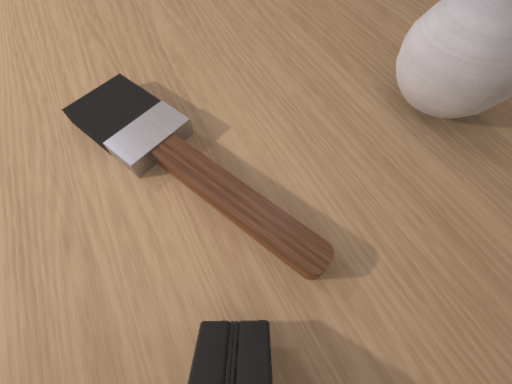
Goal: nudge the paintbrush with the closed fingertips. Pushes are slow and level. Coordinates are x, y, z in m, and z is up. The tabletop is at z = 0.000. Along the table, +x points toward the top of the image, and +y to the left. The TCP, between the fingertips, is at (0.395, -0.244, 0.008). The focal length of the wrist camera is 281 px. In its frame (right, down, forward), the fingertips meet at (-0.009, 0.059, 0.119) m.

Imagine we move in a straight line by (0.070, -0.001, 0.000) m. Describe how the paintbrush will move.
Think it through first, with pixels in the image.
The push goes from (235, 330) to (242, 189).
In the image, it goes mostly up.
The center of mass is at (168, 150).
The push's line passes right of the center of mass.
Pushing up, right of the center of mass, turns it counterclockwise.
Answer: It slides, and turns counterclockwise by about 15° (seen from above).
